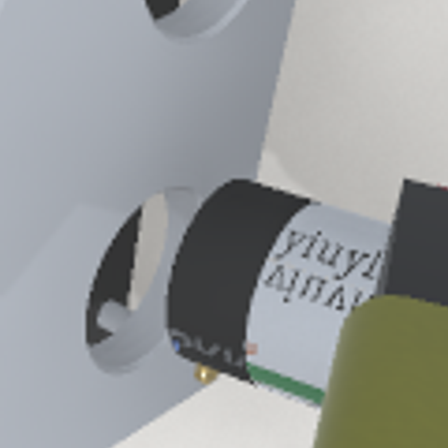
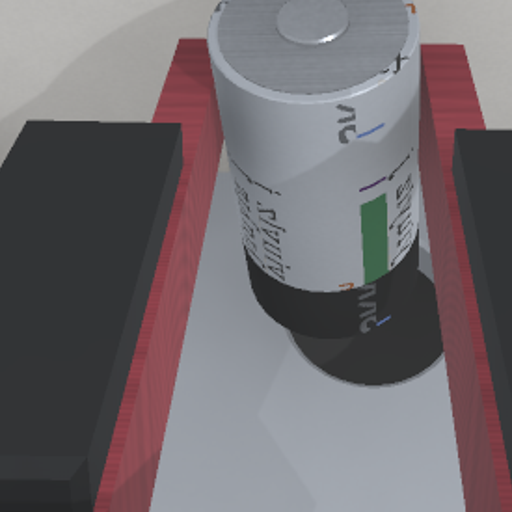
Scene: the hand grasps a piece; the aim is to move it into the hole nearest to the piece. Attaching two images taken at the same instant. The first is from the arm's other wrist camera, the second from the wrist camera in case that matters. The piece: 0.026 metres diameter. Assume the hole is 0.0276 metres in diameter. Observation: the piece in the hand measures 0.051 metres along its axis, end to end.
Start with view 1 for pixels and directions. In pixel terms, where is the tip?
[216, 269]

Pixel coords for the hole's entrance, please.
[151, 281]

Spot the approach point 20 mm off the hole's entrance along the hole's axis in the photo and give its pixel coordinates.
[266, 337]

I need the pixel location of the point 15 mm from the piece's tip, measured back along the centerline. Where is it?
[312, 302]

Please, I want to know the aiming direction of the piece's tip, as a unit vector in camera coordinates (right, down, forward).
[-0.93, -0.29, 0.22]

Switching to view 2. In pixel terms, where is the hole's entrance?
[371, 301]

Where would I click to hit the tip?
[333, 265]

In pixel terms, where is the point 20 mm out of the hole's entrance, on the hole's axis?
[377, 231]

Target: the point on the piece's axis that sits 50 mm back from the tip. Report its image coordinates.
[313, 24]

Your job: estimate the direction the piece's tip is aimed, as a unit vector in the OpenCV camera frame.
[0.04, 0.74, 0.67]

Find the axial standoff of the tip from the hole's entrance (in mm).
10.1 mm

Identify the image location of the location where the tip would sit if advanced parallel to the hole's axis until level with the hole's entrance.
[332, 299]

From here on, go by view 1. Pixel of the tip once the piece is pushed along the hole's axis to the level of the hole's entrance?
[158, 242]

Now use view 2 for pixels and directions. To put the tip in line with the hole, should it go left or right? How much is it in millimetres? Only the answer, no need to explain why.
Right, 6.2 mm

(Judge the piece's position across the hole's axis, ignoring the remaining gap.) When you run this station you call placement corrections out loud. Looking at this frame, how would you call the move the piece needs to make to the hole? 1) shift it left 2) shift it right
2

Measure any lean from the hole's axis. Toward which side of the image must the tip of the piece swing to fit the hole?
Left

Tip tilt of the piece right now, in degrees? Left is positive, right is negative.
-4°

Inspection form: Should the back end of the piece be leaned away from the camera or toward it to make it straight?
The back end should be leaned 3° toward the camera.

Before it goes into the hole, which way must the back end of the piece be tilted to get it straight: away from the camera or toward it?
The back end must be tilted 3° toward the camera.
